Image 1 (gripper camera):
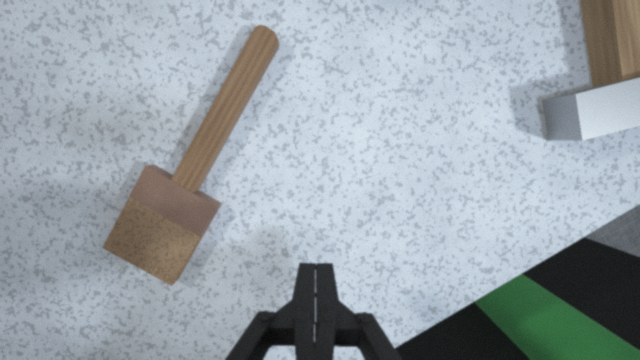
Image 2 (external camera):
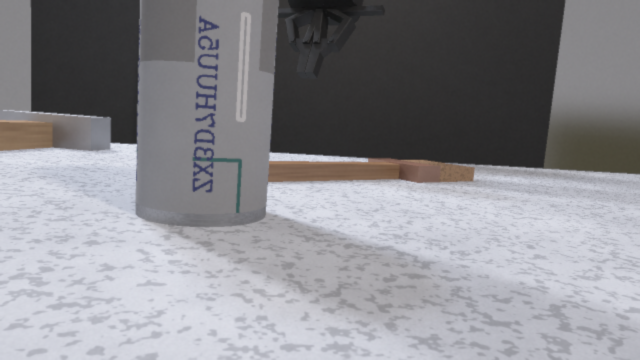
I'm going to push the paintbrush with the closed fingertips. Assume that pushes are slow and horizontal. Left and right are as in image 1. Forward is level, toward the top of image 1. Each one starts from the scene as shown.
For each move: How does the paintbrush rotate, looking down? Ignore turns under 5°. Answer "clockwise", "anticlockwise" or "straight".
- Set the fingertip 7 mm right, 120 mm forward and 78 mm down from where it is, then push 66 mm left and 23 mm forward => anticlockwise
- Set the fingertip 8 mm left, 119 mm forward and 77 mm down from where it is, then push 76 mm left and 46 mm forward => anticlockwise
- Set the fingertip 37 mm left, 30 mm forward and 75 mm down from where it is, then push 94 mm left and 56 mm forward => anticlockwise
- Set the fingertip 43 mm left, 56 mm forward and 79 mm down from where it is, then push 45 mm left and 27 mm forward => anticlockwise
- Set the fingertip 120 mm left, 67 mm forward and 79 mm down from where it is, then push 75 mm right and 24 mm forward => clockwise
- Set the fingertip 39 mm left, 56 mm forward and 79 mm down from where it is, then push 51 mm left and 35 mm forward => anticlockwise
